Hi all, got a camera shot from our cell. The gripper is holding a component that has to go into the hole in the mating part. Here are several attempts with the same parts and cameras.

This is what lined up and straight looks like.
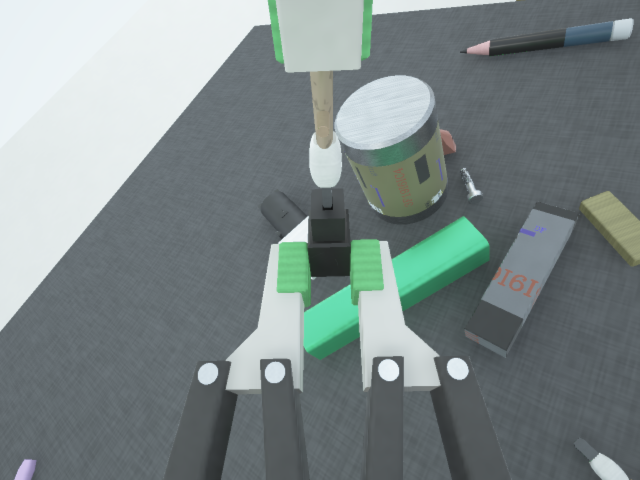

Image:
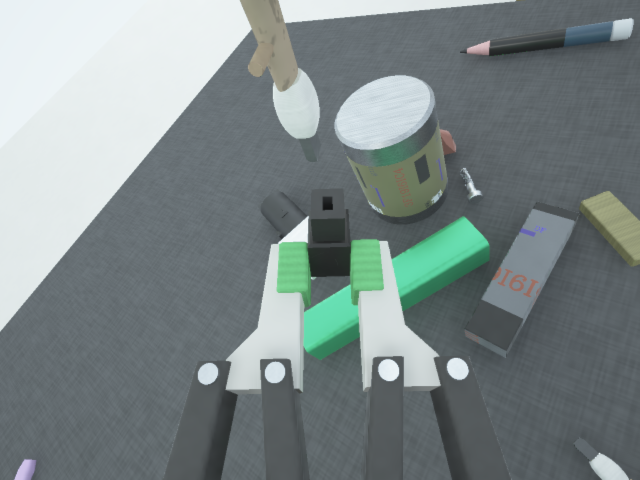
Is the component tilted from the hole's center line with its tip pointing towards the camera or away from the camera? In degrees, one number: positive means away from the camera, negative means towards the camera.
5

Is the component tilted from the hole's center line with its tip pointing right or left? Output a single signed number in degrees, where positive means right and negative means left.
12

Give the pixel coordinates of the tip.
(315, 156)

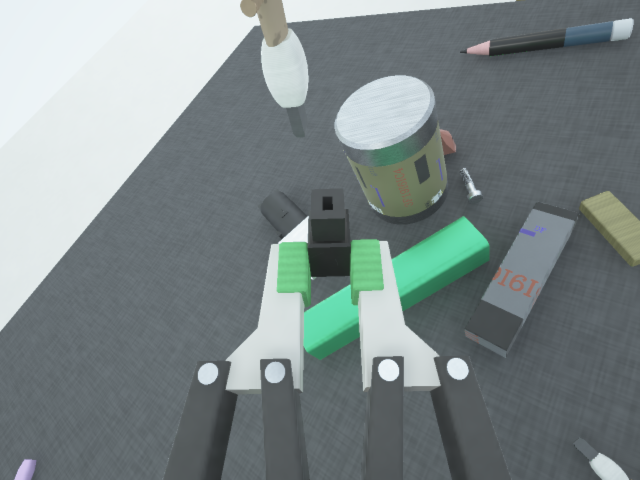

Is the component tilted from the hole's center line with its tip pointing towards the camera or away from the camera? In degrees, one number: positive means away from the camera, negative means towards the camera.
1

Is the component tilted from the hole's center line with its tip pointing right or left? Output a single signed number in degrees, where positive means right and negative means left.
7

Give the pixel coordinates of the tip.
(302, 132)

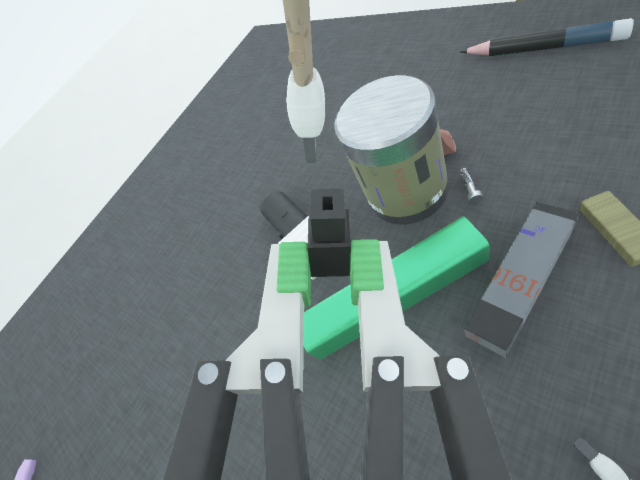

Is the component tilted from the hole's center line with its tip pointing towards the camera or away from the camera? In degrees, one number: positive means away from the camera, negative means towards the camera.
3

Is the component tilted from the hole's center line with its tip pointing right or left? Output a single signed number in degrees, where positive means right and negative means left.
1

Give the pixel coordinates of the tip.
(311, 158)

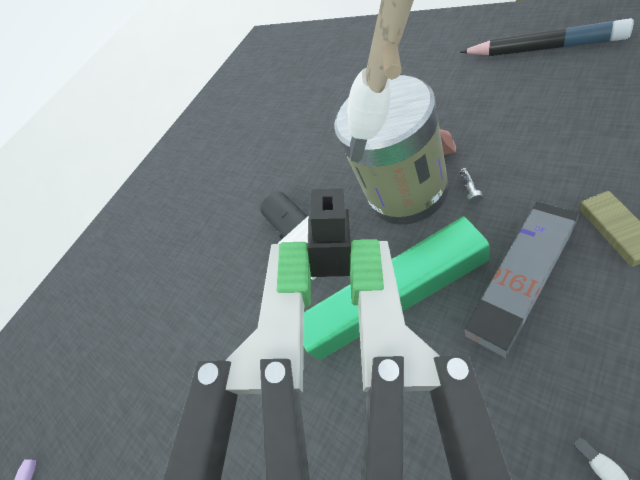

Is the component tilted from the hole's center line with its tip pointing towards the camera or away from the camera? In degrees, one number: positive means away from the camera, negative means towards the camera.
9

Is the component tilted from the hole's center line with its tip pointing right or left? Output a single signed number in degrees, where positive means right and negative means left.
-9

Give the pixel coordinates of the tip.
(354, 156)

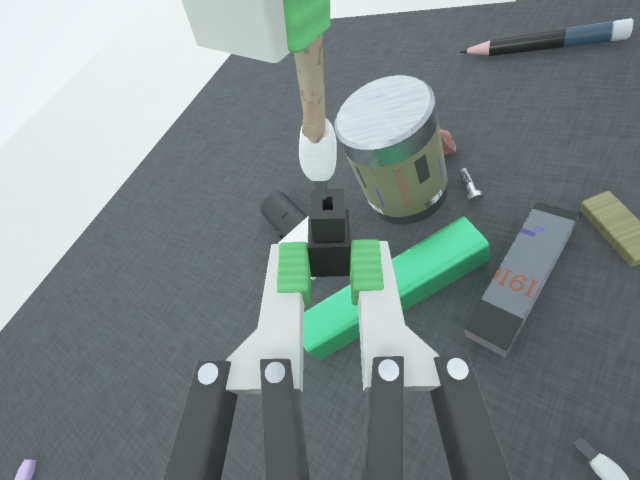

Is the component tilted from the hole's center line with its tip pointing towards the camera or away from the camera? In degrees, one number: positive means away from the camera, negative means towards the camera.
9

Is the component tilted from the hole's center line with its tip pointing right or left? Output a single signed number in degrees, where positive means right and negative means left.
1

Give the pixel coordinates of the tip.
(322, 193)
